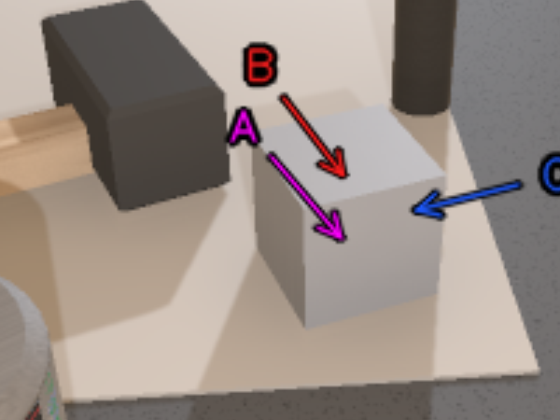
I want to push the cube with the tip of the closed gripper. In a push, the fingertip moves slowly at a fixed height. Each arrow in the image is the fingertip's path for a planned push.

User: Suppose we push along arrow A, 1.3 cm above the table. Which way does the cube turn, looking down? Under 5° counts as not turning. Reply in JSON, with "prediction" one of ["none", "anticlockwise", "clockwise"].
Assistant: {"prediction": "none"}
